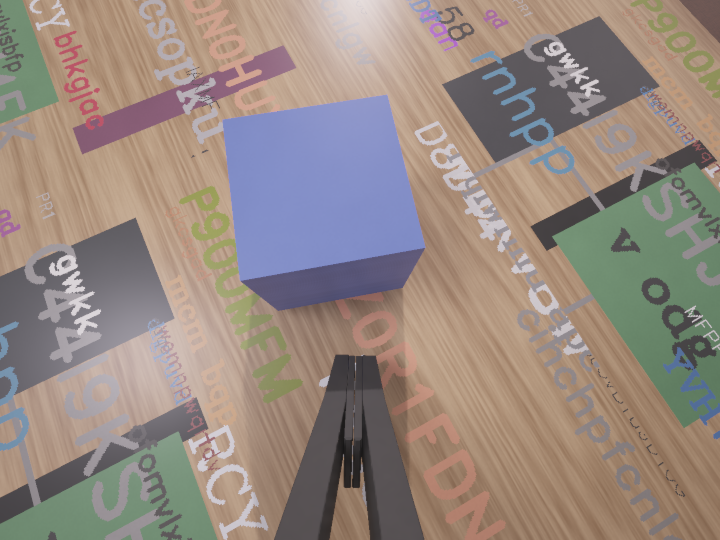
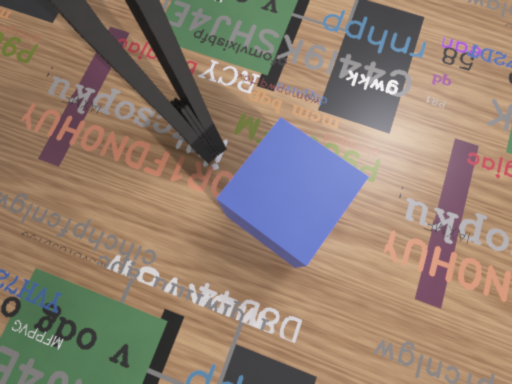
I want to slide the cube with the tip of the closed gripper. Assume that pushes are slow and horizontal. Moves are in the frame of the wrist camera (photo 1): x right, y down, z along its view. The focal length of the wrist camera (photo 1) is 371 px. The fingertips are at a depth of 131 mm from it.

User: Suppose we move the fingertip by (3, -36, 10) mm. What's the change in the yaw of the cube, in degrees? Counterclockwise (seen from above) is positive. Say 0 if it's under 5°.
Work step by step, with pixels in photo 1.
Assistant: The push goes from (355, 377) to (363, 273).
In photo 1, it goes mostly up.
The center of mass is at (325, 216). Projected to the push's height, it's at (328, 232).
The push's line passes right of the center of mass.
Pushing up, right of the center of mass, turns it counterclockwise.
Answer: 10

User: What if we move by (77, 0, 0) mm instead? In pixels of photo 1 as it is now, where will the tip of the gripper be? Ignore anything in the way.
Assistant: (574, 377)

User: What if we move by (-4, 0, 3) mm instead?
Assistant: (344, 374)

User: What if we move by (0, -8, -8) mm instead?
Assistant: (354, 360)
